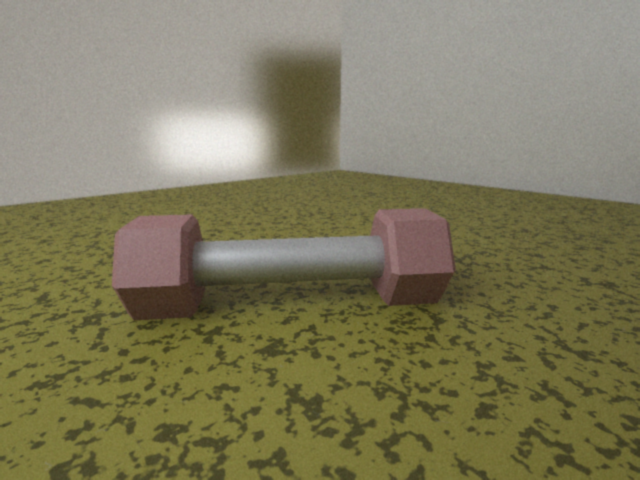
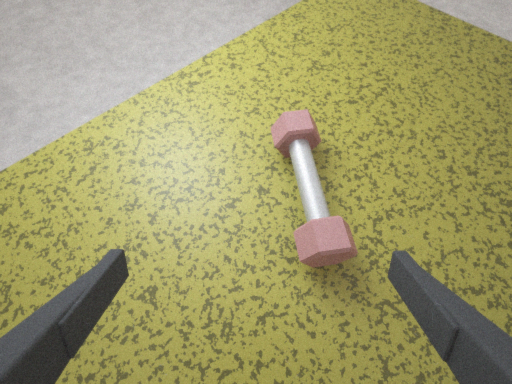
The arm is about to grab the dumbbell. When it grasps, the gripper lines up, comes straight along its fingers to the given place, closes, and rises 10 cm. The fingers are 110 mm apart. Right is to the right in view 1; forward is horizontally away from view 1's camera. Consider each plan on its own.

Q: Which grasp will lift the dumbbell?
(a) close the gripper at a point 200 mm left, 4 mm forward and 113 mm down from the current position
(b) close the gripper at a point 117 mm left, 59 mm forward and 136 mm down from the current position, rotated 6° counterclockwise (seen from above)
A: (b)

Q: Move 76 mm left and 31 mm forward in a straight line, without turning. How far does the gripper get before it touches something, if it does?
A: All the way
